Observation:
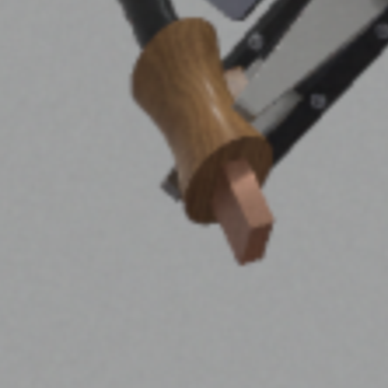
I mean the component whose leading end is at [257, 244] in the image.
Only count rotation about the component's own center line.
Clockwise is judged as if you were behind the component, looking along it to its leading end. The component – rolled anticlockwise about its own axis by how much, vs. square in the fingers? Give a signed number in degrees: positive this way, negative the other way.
-27

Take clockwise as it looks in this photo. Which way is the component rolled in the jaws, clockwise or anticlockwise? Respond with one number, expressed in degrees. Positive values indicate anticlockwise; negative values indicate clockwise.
+27

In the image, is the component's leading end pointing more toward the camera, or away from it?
toward
